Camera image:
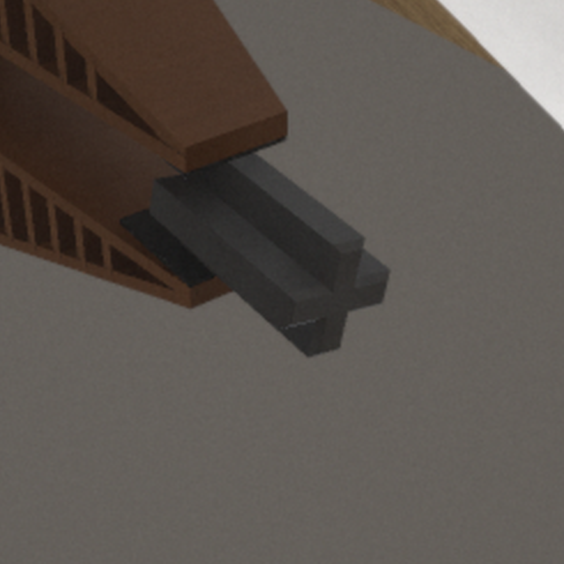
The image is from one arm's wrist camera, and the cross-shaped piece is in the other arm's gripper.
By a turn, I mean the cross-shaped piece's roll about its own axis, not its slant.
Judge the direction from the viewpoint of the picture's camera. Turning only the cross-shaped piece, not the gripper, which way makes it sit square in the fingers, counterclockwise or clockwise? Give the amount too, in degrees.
counterclockwise, 11.0 degrees
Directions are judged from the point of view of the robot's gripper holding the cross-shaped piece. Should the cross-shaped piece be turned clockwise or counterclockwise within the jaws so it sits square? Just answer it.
clockwise
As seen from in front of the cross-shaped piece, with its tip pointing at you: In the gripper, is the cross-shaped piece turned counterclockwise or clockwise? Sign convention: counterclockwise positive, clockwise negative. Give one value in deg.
-11.0
